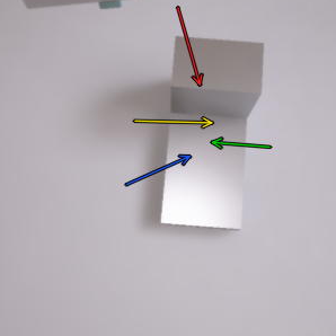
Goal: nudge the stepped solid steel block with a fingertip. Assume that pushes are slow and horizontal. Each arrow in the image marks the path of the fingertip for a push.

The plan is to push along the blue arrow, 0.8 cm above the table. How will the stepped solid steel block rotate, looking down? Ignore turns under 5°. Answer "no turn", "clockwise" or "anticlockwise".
anticlockwise
